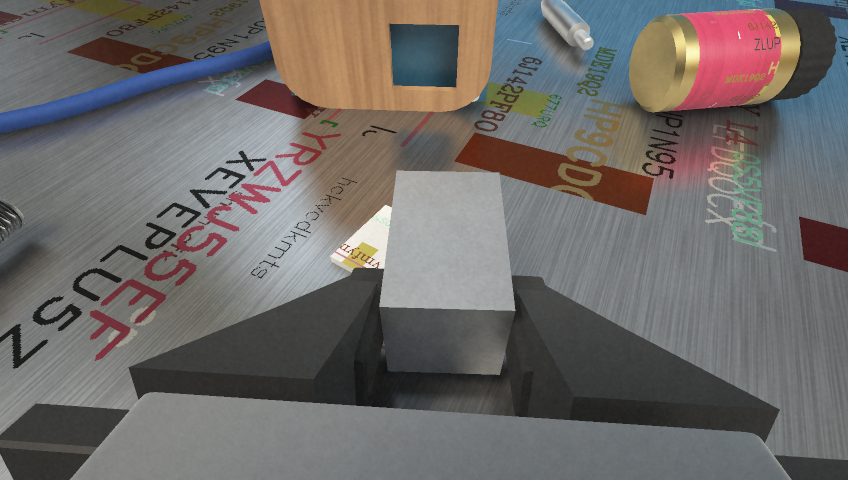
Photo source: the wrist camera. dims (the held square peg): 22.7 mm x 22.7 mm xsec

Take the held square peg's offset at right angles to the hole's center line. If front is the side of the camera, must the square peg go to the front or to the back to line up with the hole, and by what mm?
To the front, 2.3 mm.
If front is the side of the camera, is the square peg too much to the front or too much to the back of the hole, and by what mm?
Too much to the back, 2.3 mm.
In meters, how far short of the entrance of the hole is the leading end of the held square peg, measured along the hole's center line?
0.0724 m
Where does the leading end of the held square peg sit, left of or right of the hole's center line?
right
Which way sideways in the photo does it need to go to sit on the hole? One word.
left
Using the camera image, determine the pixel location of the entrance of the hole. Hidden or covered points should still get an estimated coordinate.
(423,59)
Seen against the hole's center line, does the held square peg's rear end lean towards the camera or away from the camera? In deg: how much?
0 degrees
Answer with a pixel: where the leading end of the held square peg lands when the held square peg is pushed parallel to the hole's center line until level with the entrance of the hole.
(454,68)
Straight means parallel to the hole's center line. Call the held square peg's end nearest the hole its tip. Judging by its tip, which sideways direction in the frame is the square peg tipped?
Left
